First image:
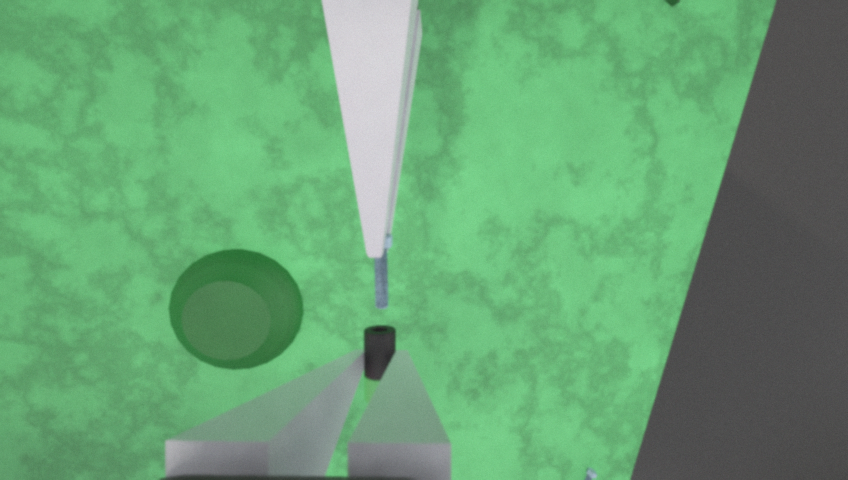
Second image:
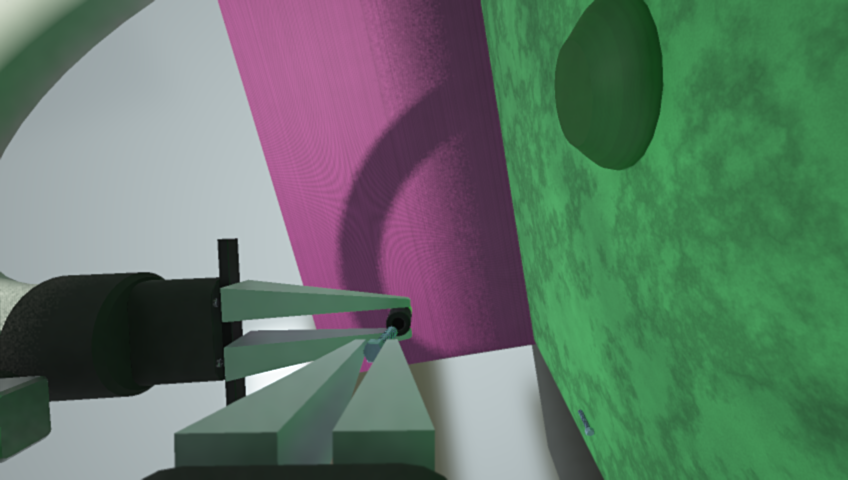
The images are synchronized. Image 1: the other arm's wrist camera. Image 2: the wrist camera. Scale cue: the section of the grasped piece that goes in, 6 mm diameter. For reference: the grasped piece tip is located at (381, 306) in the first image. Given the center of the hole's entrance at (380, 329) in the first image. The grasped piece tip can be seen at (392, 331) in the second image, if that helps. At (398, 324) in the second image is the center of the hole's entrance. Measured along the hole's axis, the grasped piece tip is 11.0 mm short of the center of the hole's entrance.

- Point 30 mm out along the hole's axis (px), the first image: (379, 262)
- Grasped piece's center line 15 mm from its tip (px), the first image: (381, 273)
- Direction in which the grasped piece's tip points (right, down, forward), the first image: [-0.01, 0.97, 0.24]
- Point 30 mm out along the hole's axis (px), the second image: (394, 340)
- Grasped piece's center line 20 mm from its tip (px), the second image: (381, 344)
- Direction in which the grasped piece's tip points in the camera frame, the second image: [0.18, -0.04, 0.98]
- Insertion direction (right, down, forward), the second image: [-0.01, -0.03, 1.00]
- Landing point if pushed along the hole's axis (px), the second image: (393, 326)
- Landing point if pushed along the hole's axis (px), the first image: (382, 331)

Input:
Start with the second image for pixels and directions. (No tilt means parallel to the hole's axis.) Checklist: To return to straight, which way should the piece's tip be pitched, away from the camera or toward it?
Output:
The tip should be pitched 3.4° away from the camera.

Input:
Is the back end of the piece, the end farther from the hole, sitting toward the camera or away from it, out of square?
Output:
Away from it

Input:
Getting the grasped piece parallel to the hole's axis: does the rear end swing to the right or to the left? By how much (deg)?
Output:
Right, 10.3 degrees

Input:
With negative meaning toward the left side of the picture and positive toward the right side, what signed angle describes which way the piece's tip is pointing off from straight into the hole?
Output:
+10.3°

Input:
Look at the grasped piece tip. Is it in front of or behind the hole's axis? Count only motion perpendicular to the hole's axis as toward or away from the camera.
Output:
Behind
